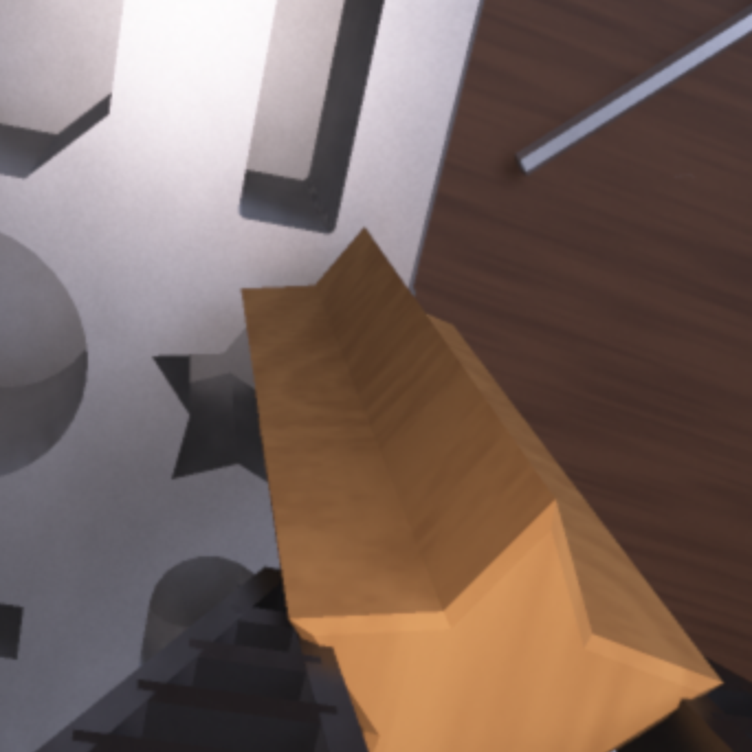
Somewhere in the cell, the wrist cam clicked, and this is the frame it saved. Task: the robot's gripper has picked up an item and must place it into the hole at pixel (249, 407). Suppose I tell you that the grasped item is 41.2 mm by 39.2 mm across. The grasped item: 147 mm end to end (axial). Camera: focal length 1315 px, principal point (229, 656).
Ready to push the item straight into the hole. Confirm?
Not yet. Shift the item 20 mm left and 11 mm to the far side. Then guide it straight in.
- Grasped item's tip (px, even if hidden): (339, 340)
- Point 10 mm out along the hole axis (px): (251, 423)
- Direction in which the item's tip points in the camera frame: [-0.02, -0.46, 0.89]
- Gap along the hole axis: 7 mm
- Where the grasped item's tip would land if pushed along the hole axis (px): (336, 330)
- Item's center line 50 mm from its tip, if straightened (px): (370, 423)
